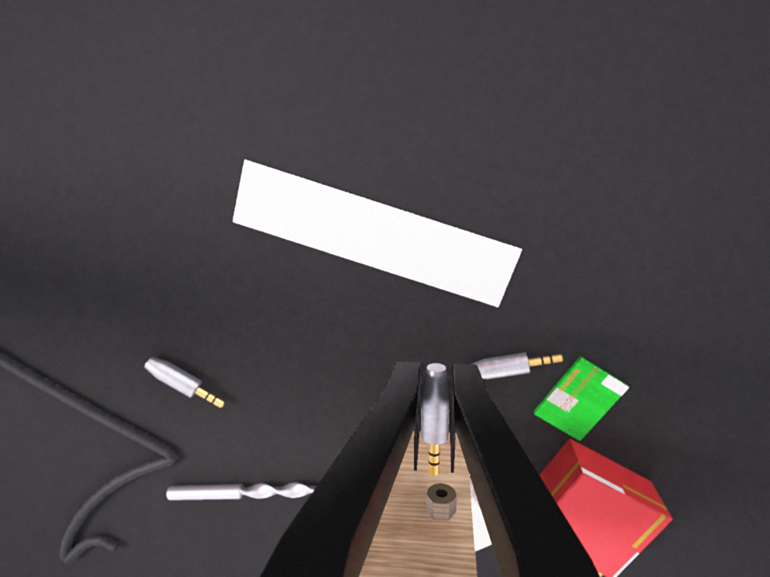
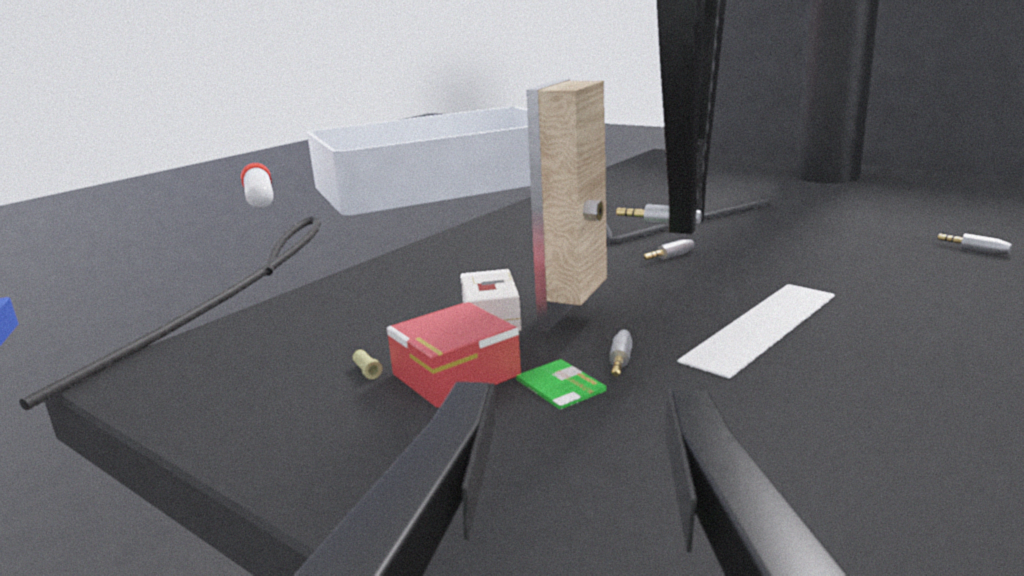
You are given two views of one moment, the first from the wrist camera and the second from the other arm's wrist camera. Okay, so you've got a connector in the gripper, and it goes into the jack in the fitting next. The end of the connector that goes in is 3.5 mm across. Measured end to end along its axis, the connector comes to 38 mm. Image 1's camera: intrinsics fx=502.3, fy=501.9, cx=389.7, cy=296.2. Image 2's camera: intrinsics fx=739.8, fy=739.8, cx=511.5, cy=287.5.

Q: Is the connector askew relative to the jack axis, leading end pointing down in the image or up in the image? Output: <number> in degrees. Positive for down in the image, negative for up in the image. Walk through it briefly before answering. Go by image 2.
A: Leading end at (617, 211)
30 mm back along its center line: (681, 216)
If it were straight, that would be at (681, 216)
The difference has a component of 0.0 px down in the image
At about 2.26 px/mm, that's 0.0 / 2.26 = 0.0 mm
Its tail end leans asin(0.0 / 30) = 0° that way
So: 0
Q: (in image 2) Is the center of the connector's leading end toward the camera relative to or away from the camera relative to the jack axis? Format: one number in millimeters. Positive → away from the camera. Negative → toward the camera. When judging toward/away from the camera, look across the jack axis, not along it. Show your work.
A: Image 2: leading end at (617, 211), jack at (600, 211)
Image 1: leading end at (433, 473), jack at (441, 493)
Let g be the gap along the axis, d the offset away from image 2's camera, and s the offset downward in image 2
s ≈ -0.2 mm
In image 2 it looks 7.8 mm out along the axis: 0.95 g + 0.32 d = 7.8
In image 1 it looks -2.7 mm across the axis (right is positive): -0.96 d + 0.27 s = -2.7
Solving: g = 7.3 mm, d = 2.8 mm
So: 2.8
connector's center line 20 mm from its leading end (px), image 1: (435, 419)
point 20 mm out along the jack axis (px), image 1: (443, 441)
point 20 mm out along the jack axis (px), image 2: (642, 214)
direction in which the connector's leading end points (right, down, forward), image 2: [-0.90, -0.11, 0.42]
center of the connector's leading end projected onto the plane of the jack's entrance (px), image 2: (602, 210)
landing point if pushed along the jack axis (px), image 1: (433, 491)
